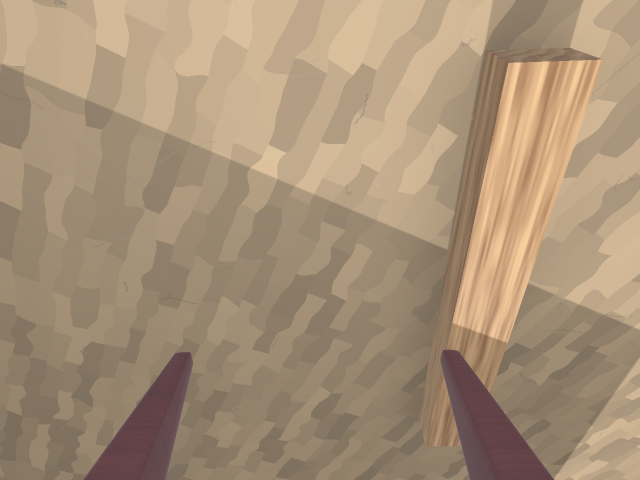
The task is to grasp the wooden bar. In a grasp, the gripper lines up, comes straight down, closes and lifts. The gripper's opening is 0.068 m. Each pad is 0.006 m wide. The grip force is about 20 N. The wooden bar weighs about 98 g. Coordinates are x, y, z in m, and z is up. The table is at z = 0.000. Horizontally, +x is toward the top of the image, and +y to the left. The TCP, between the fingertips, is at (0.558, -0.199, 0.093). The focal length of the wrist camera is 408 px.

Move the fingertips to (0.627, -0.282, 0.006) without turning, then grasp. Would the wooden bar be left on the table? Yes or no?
Yes
